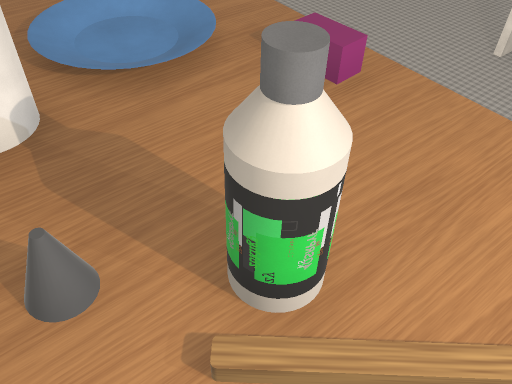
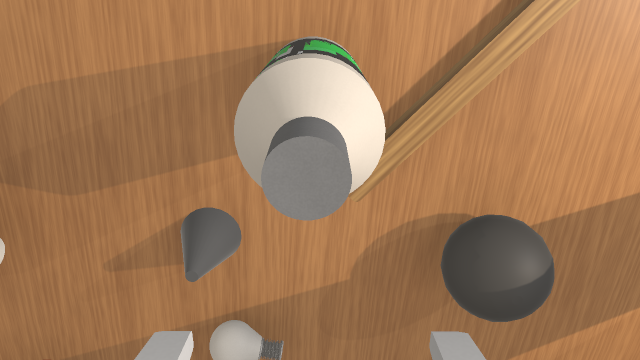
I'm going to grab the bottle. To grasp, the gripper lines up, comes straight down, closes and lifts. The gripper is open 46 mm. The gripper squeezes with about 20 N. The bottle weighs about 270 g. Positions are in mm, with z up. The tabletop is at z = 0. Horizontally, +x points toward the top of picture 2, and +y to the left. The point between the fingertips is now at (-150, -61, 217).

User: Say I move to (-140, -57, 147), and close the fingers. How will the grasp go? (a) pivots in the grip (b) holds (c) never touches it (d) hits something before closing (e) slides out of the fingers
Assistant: b

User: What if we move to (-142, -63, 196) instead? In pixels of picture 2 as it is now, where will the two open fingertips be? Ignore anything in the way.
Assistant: (224, 244) and (423, 244)

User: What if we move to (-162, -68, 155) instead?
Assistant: (267, 233) and (404, 233)

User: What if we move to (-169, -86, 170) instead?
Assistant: (322, 277) and (472, 278)

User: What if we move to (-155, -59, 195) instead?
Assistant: (209, 289) and (398, 289)

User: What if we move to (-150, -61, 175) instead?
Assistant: (232, 232) and (395, 233)

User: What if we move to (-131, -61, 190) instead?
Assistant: (213, 192) and (411, 193)

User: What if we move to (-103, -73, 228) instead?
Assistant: (224, 106) and (583, 108)
